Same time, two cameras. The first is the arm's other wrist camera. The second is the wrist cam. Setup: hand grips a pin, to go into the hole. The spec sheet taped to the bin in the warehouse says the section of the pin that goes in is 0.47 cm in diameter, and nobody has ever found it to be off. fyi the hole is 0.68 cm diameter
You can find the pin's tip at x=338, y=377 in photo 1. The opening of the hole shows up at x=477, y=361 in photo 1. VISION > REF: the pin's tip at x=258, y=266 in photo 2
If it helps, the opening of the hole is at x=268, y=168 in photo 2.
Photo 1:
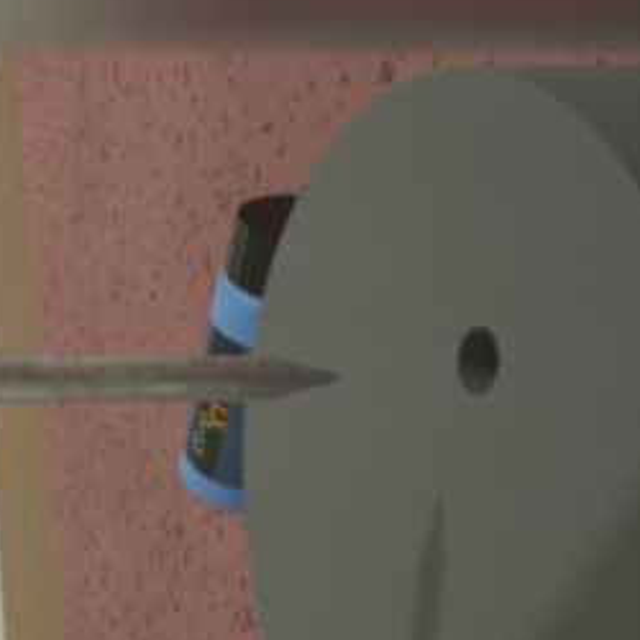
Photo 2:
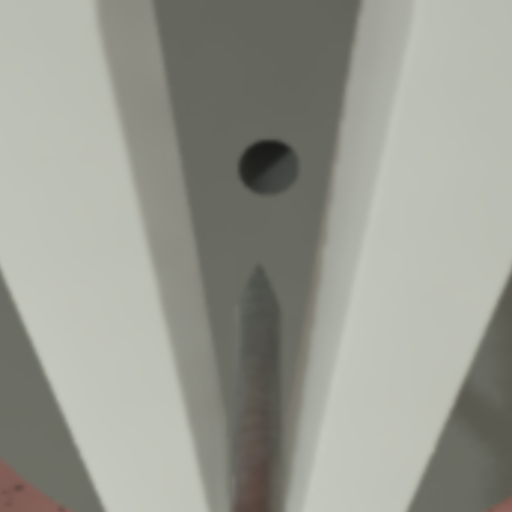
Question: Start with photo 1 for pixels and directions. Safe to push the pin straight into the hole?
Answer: Not yet. Swing the pin's rear end 2° closer to the camera, pivoting on its tip. Shift the pin 1.2 mm up in the image and 4.0 mm closer to the camera. Then slide it straight in.
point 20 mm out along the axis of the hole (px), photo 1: x=273, y=366
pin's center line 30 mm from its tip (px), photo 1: x=38, y=380
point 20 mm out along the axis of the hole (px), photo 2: x=275, y=285
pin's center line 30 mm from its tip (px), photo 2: x=257, y=472
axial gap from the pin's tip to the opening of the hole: 11.7 mm
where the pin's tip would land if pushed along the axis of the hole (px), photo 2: x=255, y=200
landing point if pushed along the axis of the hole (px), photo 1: x=453, y=374
